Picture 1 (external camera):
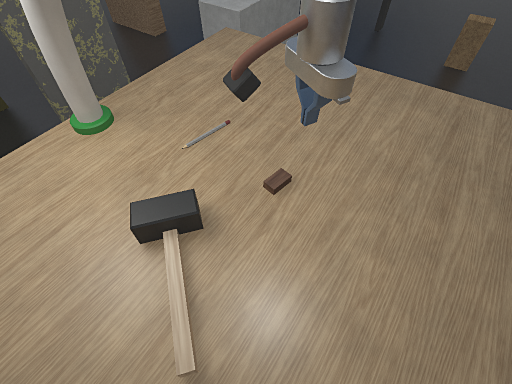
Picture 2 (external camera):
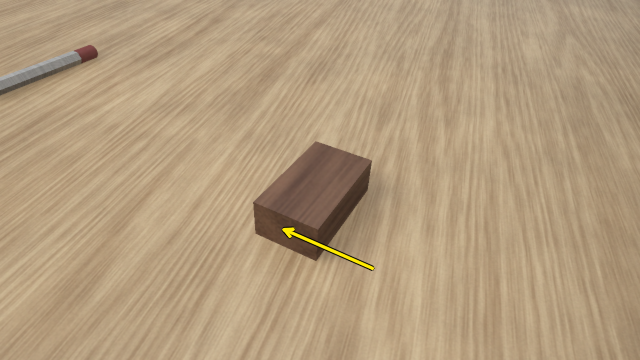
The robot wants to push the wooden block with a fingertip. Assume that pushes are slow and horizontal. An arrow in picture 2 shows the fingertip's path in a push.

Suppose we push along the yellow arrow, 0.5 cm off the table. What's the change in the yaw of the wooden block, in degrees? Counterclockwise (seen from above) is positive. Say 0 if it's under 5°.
-40
